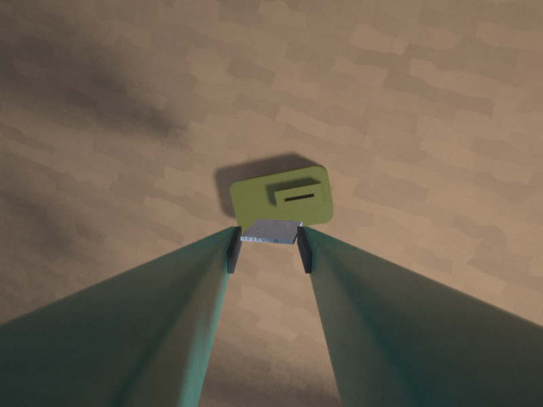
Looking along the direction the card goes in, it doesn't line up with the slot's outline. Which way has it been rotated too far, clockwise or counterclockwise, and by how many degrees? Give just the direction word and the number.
clockwise 12
